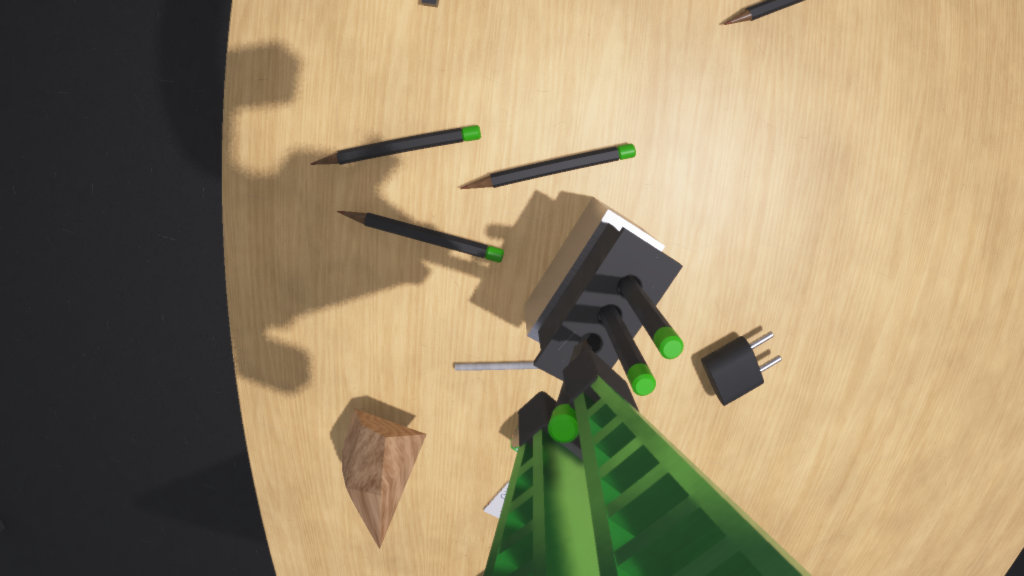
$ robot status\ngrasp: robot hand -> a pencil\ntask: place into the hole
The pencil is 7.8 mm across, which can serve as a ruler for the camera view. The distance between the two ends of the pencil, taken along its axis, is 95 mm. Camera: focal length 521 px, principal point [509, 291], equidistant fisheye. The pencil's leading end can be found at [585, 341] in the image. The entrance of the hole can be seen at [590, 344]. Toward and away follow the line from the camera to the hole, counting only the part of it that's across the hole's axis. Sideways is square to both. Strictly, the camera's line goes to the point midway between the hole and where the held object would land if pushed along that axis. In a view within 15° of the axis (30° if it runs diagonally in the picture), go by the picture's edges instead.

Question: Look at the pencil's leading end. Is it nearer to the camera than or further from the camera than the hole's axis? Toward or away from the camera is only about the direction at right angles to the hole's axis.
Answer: Nearer
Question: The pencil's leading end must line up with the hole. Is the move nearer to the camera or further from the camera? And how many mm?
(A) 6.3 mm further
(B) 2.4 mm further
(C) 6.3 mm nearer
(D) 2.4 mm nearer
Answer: B
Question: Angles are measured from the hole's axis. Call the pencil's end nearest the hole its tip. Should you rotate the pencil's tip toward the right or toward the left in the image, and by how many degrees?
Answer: Toward the left, 7°
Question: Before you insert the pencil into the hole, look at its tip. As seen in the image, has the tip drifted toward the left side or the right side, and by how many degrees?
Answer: The right side, 7 degrees
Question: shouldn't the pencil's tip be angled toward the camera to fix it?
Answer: yes
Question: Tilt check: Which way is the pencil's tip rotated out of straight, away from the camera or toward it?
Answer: The tip is rotated 13° away from the camera.
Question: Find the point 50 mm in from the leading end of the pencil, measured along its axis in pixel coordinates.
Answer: [576, 376]
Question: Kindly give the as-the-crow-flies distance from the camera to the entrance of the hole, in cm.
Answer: 22.1 cm
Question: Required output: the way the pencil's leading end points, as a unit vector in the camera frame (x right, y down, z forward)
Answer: [0.20, -0.14, 0.97]
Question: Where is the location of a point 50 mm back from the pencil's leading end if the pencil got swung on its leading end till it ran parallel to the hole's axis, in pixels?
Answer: [605, 400]
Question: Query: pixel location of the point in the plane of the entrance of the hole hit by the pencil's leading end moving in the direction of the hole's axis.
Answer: [585, 340]
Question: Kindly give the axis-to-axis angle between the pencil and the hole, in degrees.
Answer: 15°
